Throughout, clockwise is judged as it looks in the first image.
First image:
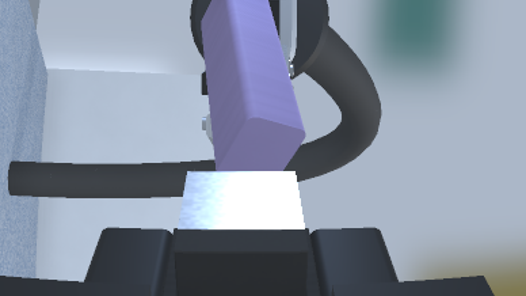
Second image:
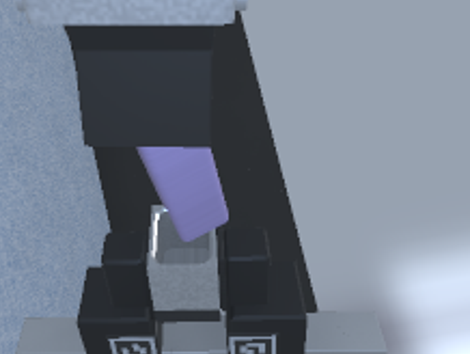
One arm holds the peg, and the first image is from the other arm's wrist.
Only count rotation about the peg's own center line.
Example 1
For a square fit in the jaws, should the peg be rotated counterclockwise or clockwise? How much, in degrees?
Counterclockwise, 21°

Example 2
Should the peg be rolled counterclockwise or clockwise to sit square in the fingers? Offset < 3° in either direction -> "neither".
Counterclockwise

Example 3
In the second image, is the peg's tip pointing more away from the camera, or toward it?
Away
